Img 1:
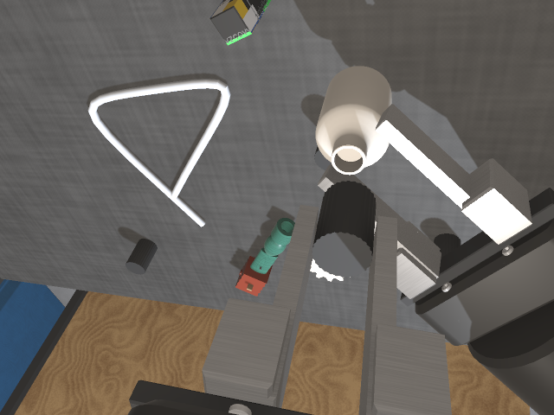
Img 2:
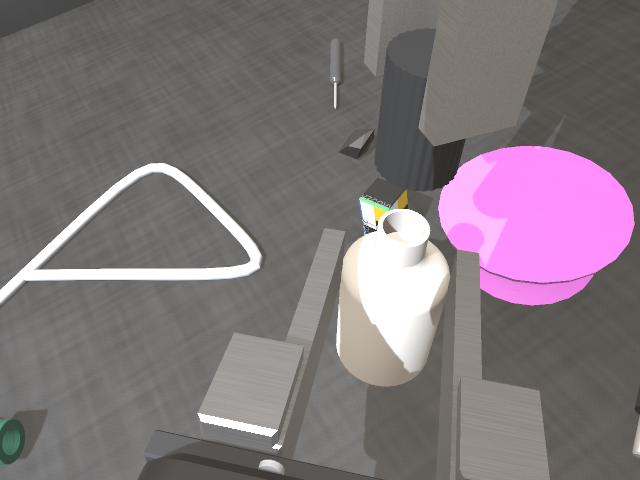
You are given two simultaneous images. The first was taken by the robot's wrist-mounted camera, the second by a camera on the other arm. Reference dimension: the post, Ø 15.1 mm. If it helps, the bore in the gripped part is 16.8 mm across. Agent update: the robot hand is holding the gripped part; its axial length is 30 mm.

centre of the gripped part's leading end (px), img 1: (349, 202)
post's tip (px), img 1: (348, 160)
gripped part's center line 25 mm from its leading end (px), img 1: (343, 245)
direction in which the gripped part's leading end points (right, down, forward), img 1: [0.19, -0.59, 0.78]
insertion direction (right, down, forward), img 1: [0.19, -0.59, 0.78]
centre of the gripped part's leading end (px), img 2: (415, 162)
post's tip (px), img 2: (404, 226)
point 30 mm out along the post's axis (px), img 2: (419, 144)
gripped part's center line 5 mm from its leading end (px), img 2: (418, 147)
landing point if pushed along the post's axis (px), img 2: (402, 235)
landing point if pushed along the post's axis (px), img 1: (354, 165)
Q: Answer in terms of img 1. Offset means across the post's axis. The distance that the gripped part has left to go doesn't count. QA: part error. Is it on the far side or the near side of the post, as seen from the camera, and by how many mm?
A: Far side, 2.0 mm
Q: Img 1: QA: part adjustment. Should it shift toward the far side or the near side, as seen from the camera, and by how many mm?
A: Near side, 2.0 mm
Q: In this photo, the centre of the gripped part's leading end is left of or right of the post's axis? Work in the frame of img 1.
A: right
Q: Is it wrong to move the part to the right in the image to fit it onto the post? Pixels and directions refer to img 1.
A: Yes
